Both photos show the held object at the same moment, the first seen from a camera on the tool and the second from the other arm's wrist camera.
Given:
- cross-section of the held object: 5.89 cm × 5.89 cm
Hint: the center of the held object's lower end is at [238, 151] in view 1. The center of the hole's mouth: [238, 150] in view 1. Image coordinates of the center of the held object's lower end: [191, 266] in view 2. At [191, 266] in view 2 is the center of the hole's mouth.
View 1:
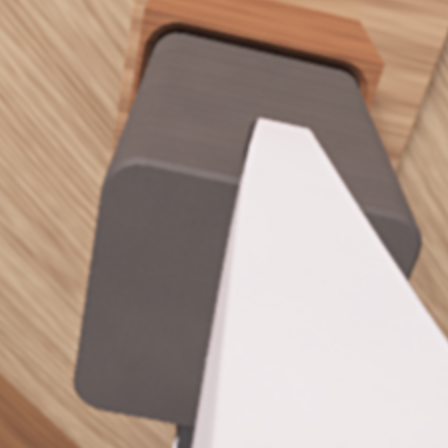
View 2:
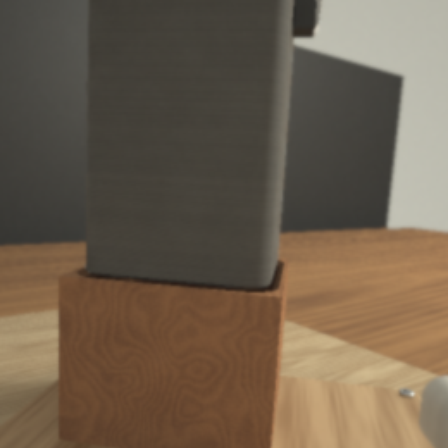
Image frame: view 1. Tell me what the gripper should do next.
It's lined up and straight, so push it straight in.
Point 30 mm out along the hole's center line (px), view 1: [237, 193]
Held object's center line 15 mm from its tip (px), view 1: [238, 171]
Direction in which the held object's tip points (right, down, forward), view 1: [0.03, -0.54, 0.84]
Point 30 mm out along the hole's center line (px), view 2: [195, 181]
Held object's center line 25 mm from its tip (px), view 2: [194, 195]
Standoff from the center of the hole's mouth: 0.1 mm
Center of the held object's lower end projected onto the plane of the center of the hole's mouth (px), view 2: [191, 266]
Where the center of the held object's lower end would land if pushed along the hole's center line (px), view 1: [238, 150]
